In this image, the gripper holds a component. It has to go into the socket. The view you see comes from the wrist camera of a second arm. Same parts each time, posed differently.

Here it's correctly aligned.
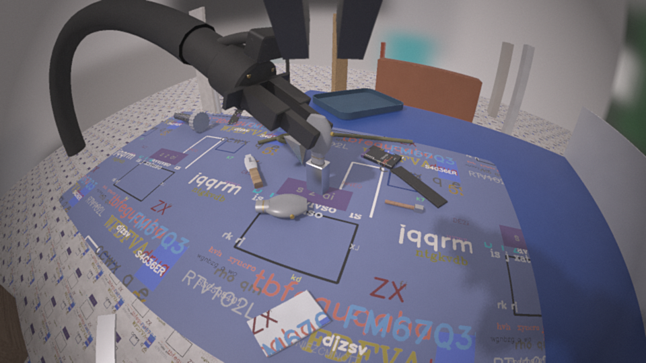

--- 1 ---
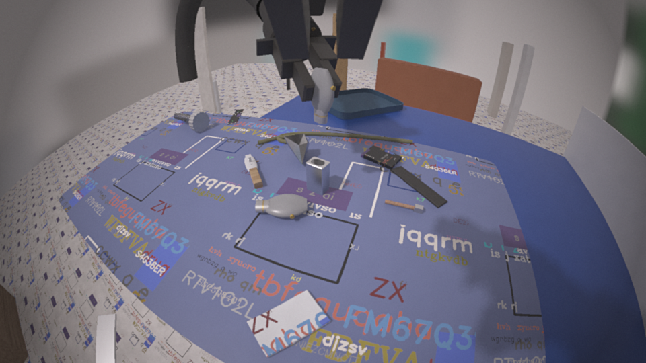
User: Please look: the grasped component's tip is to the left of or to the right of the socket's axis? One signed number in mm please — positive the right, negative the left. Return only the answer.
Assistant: +2.6
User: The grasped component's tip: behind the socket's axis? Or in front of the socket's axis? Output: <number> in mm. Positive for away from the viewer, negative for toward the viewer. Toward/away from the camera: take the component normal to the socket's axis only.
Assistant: +3.8
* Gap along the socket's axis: 43.7 mm

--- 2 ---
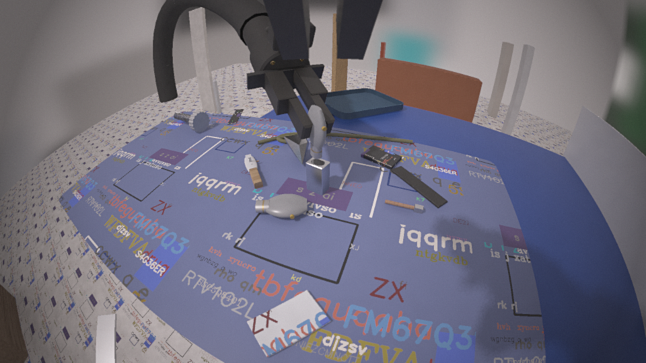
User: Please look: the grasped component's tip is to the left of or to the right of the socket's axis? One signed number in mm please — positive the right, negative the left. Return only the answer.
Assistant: -1.6
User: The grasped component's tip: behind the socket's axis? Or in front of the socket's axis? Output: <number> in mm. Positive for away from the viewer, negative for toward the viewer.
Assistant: -1.2
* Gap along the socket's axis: 8.6 mm

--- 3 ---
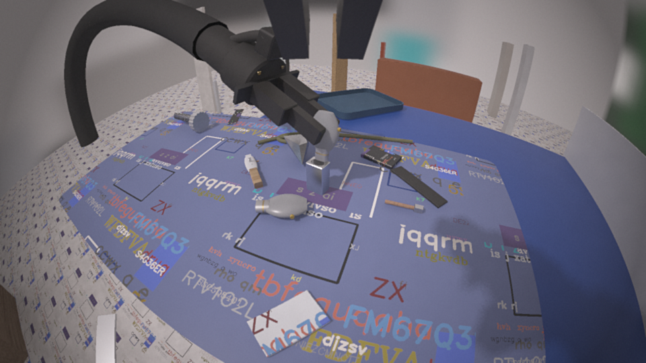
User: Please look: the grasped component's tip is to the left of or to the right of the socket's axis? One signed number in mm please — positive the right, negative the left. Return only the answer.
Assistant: +3.7
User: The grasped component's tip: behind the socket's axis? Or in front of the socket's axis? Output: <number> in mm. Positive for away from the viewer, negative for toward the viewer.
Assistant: +4.2
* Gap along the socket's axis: 0.8 mm
